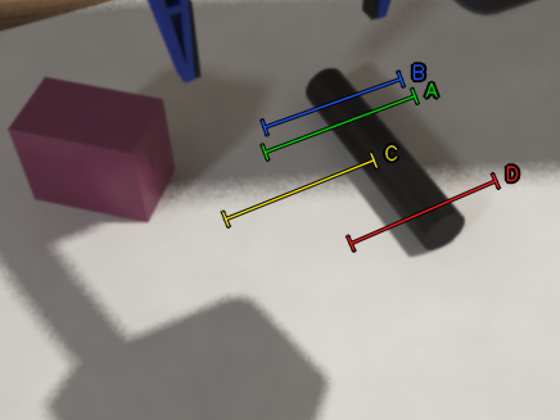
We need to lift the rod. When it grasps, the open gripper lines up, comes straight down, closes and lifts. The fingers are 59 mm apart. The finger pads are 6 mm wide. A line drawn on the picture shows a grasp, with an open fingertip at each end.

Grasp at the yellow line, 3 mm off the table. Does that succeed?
No
